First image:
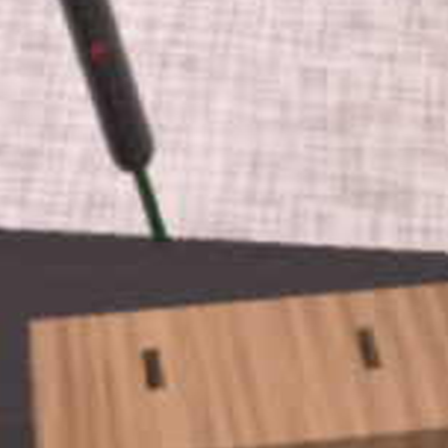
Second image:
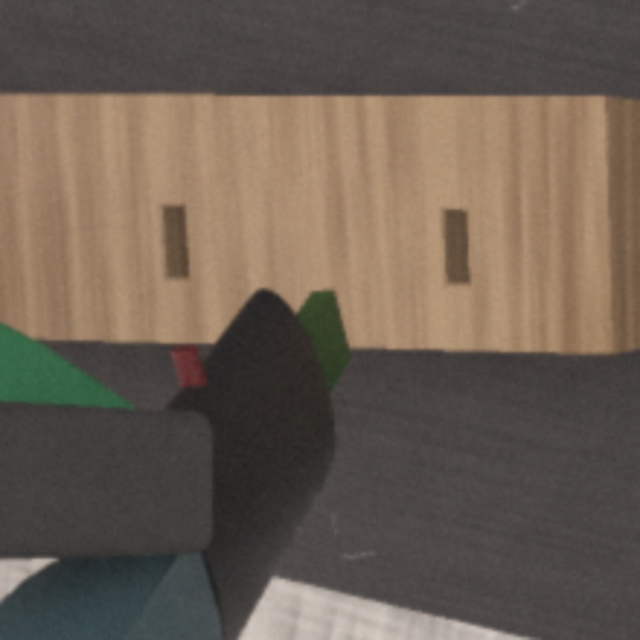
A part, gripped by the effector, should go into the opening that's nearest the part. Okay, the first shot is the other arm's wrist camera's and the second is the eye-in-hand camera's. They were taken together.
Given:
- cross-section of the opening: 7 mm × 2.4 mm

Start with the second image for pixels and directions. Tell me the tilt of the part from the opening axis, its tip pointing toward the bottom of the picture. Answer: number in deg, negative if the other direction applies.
-20.4
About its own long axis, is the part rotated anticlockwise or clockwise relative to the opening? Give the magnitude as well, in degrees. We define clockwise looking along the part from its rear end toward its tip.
Anticlockwise, 2.6 degrees
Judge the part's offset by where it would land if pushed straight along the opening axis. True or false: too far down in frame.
True
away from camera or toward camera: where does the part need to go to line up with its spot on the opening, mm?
toward camera, 1.7 mm
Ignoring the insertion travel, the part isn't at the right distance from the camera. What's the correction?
Bring it closer to the camera.
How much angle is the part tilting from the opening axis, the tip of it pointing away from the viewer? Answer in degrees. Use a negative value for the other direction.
13.8
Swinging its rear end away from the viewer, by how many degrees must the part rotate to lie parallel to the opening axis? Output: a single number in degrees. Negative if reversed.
13.8
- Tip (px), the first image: (159, 233)
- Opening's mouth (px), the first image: (153, 367)
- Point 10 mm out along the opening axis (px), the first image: (155, 319)
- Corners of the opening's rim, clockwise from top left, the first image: (140, 348), (158, 346), (165, 387), (147, 389)
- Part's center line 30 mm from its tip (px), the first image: (93, 30)
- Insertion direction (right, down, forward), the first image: [-0.04, 0.75, 0.66]
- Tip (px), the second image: (332, 323)
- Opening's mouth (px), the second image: (455, 246)
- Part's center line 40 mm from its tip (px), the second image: (186, 549)
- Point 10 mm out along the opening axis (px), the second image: (401, 249)
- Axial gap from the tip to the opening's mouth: 20.0 mm
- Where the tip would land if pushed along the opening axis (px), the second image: (447, 310)
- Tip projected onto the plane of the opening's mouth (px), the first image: (155, 331)
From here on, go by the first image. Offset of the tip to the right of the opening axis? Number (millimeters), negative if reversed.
0.1
